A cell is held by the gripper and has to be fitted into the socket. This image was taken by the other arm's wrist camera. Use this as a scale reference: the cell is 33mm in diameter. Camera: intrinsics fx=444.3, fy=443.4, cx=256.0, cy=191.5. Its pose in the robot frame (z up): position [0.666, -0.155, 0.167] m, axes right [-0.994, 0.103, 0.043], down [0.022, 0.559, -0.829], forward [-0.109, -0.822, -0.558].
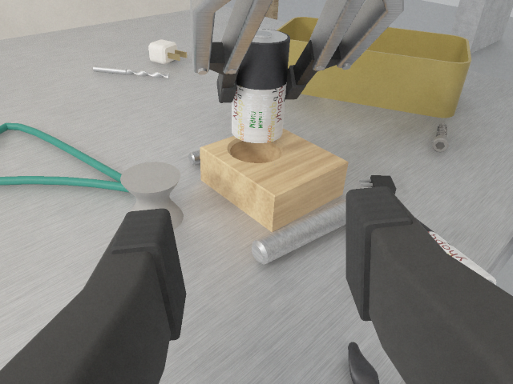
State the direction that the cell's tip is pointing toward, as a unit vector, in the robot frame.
[0.00, 0.00, -1.00]
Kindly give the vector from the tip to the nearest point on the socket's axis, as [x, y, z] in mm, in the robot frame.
[0.2, 0.0, 0.0]
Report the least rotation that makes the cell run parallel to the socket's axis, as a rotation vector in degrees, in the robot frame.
[0, 0, 0]
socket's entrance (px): [255, 148]
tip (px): [256, 131]
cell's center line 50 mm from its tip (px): [260, 54]
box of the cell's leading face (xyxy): [231, 121, 282, 143]
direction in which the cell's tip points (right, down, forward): [-0.04, 0.83, 0.56]
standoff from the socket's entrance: 12.3 mm
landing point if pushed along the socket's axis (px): [256, 148]
